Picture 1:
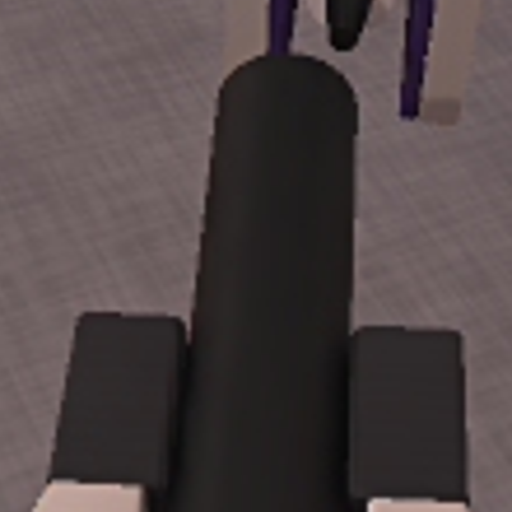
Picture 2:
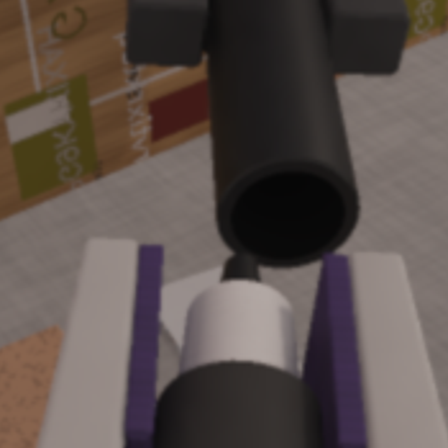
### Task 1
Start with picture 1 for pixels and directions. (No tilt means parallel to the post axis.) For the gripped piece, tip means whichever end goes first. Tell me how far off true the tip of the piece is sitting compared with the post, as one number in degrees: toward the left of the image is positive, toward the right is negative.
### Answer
4°

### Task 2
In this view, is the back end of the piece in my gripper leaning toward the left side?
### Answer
No

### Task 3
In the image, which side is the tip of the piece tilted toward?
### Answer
Left

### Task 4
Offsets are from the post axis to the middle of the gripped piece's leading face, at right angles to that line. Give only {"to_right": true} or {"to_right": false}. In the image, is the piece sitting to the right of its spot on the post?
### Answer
{"to_right": false}

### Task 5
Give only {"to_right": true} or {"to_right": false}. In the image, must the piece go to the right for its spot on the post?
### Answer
{"to_right": true}

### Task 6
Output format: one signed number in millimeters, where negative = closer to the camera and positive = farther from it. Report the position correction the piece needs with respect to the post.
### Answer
-2.0
